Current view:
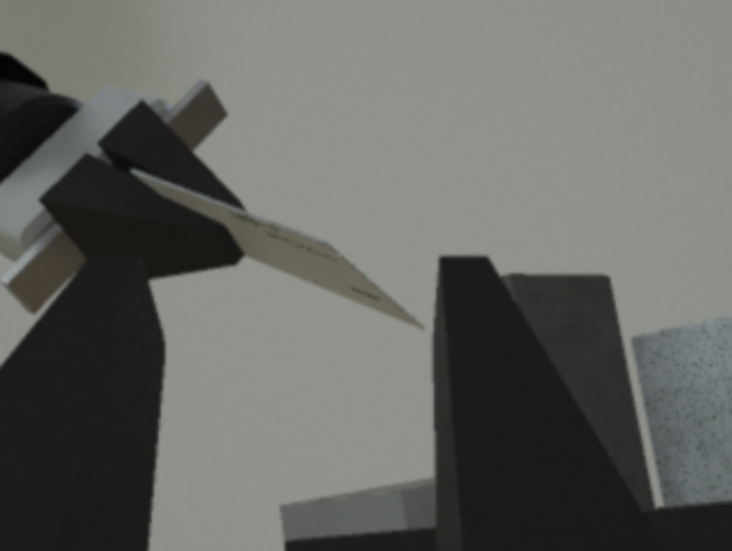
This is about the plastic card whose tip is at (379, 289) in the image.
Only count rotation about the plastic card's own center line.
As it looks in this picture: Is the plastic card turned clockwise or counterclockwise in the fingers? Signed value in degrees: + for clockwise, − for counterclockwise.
-15
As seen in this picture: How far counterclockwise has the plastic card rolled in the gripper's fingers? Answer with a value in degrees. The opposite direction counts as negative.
15
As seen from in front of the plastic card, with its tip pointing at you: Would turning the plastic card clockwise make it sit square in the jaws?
Yes
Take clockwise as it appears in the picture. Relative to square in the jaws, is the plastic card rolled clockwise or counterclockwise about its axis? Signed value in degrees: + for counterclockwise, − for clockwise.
15
